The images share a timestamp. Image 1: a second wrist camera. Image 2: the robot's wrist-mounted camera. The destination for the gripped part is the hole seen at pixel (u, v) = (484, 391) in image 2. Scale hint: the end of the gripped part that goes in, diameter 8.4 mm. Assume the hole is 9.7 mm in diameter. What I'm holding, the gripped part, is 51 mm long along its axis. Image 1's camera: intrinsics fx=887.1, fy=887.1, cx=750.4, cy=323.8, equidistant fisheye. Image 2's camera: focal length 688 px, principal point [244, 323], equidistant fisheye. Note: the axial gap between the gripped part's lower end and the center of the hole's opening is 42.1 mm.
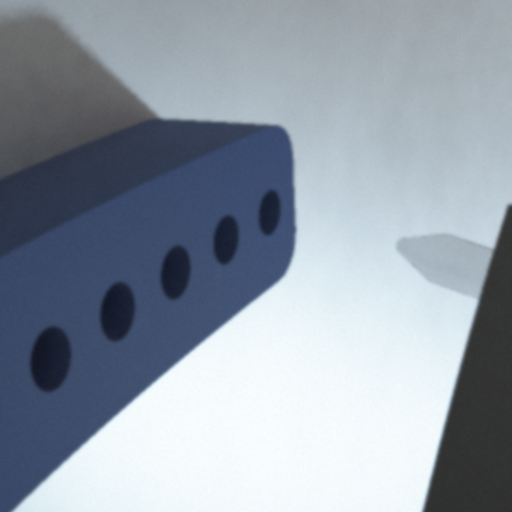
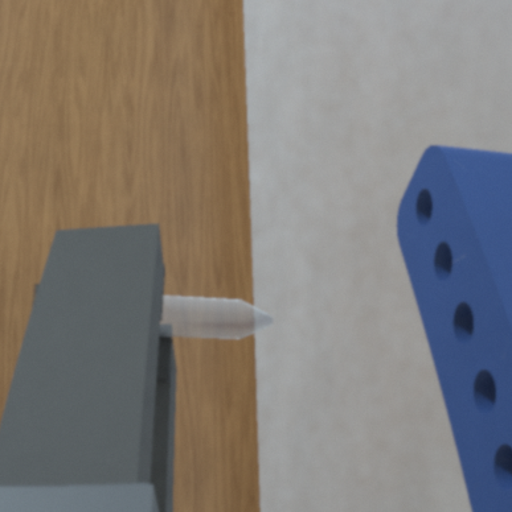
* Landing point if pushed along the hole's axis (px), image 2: [443, 319]
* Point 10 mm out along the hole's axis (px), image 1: [164, 319]
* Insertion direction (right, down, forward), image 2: [0.98, -0.01, 0.19]
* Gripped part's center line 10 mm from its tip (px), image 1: [452, 262]

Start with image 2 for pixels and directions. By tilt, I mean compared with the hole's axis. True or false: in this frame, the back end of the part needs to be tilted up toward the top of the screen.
False

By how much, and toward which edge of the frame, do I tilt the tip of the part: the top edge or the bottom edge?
2° toward the top edge

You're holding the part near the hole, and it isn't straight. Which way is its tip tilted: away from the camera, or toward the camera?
away

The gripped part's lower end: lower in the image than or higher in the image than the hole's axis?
Higher
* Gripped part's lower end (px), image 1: [398, 244]
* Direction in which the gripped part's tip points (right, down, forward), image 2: [0.93, 0.04, 0.37]
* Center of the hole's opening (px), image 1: [118, 311]
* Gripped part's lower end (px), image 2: [271, 320]
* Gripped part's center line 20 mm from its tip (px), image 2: [183, 316]
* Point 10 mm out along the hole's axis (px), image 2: [443, 394]
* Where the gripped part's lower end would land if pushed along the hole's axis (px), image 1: [189, 220]

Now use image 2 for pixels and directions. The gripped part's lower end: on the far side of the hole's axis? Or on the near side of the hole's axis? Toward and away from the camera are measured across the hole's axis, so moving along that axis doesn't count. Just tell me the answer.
Far side

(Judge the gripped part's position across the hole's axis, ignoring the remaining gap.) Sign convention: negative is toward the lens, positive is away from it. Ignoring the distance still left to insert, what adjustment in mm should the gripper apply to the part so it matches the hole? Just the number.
-18
